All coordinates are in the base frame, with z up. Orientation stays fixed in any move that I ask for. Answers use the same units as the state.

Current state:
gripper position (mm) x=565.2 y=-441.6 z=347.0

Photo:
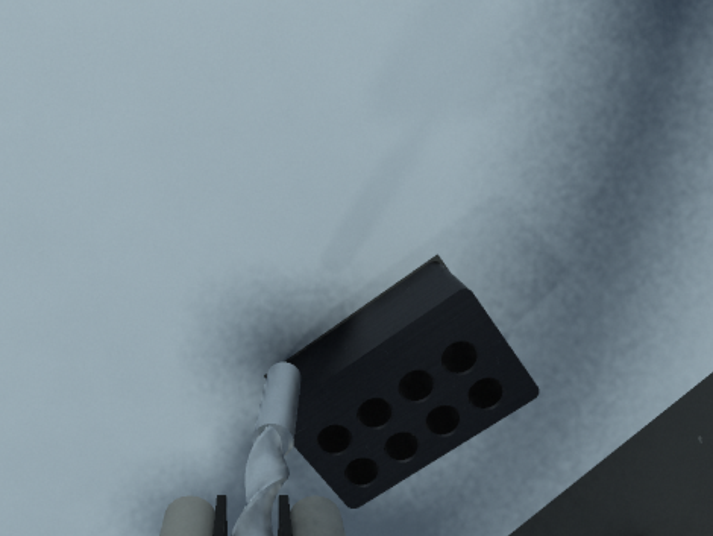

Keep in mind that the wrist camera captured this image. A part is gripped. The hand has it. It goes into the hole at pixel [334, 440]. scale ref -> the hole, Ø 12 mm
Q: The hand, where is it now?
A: x=565.2 y=-441.6 z=347.0
